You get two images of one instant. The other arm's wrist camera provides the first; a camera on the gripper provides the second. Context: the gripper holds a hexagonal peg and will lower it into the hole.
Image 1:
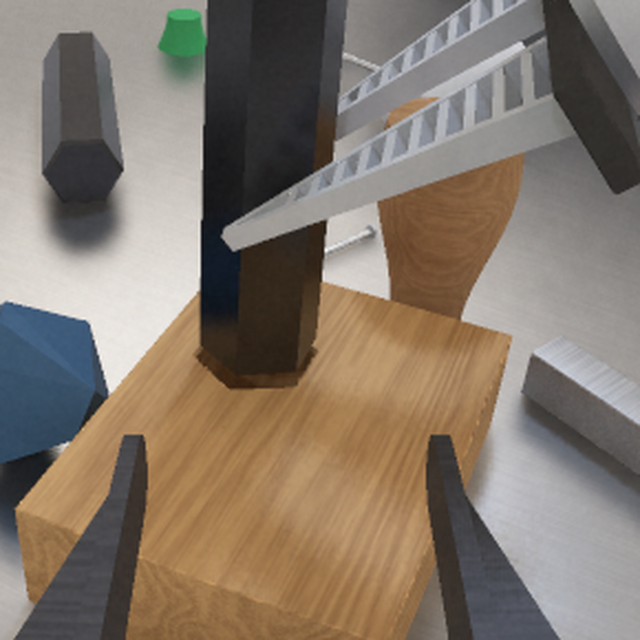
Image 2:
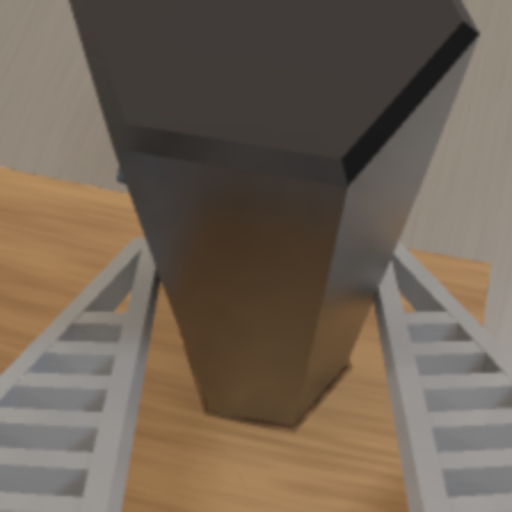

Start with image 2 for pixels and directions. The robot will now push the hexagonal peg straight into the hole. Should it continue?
Yes. It's lined up and straight, so slide it straight in.
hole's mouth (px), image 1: [255, 353]
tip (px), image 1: [257, 345]
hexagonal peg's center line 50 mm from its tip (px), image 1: [268, 160]
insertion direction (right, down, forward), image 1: [-0.07, 0.79, 0.61]
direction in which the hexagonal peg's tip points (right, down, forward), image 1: [-0.06, 0.79, 0.61]
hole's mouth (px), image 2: [265, 350]
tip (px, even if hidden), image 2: [265, 349]
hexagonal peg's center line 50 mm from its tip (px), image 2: [265, 258]
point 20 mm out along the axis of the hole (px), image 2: [265, 323]
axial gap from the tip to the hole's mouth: 3 mm
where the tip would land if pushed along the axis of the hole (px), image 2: [265, 352]
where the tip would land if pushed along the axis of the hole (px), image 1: [257, 353]
